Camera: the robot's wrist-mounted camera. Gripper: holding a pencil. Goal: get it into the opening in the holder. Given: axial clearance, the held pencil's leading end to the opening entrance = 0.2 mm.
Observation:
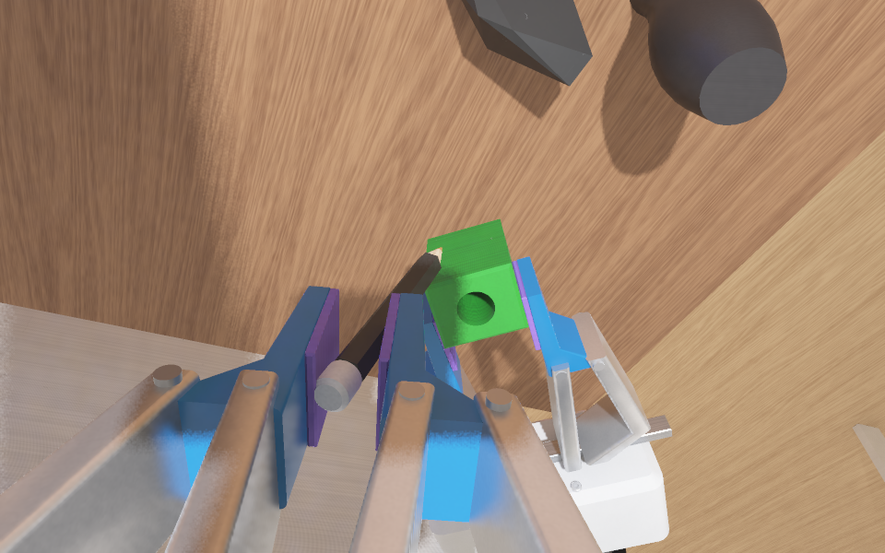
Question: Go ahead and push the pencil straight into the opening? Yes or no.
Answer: No. Tilt the pencil's rear end 14° right, pivoting on its leading end. Shift the pencil 11 mm right and 23 mm away from the camera. Then push it straight in.

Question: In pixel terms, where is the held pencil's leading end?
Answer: [441, 248]

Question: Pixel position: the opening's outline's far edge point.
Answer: [476, 325]

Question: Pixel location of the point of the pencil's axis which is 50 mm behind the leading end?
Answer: [392, 312]

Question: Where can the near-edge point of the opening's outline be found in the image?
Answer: [475, 291]

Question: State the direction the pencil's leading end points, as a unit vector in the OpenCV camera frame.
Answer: [0.25, -0.38, 0.89]

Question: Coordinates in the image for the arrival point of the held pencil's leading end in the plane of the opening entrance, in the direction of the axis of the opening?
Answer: [441, 248]

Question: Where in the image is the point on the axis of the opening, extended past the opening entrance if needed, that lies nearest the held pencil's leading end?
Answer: [475, 309]

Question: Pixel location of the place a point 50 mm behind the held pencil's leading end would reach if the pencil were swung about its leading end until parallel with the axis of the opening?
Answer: [438, 318]
